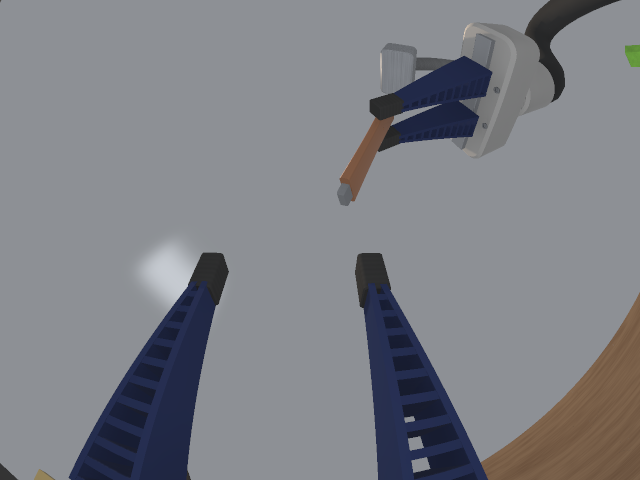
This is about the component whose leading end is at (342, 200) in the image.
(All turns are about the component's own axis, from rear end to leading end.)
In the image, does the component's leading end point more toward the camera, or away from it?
toward
